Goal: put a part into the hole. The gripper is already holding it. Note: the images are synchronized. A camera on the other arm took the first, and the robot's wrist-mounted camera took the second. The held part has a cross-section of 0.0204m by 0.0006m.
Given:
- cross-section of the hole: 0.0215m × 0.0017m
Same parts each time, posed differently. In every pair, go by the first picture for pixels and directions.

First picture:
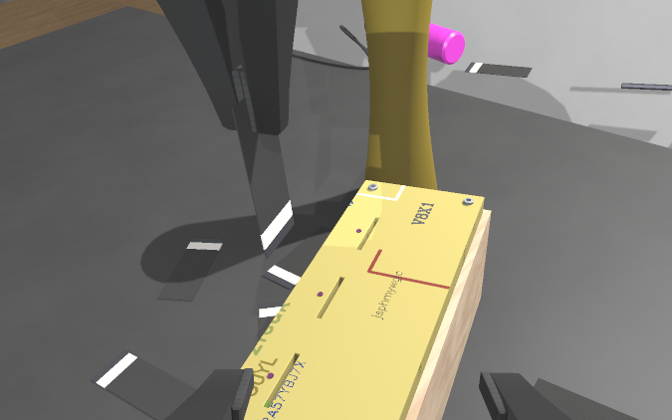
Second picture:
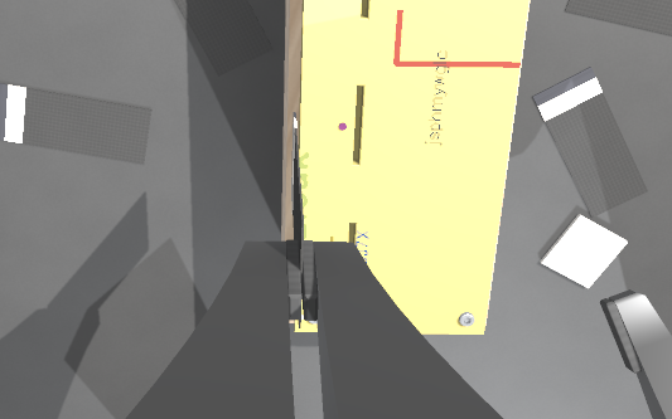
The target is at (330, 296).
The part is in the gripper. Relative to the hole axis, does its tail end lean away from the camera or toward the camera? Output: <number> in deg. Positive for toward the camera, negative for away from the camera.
0

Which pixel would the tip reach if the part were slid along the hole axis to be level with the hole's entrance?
(289, 285)

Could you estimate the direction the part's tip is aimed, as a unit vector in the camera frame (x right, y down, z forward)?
[0.09, 0.73, 0.68]

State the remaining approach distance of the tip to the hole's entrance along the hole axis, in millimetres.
20.7 mm

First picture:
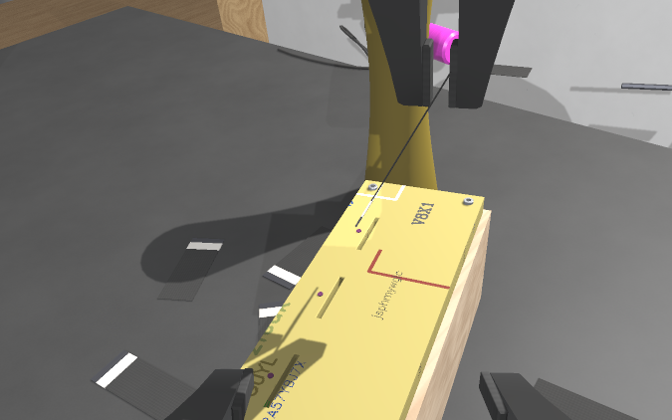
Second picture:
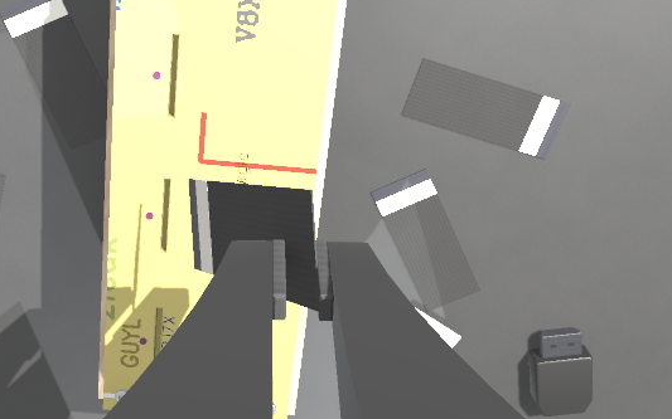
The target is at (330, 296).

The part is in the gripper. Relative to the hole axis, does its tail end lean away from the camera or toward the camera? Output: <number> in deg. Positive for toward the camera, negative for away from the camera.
-7

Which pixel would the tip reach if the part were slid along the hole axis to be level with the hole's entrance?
(366, 279)

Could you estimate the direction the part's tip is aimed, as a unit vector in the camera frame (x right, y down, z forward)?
[-0.47, 0.73, 0.50]

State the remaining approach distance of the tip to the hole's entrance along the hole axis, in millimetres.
28.2 mm
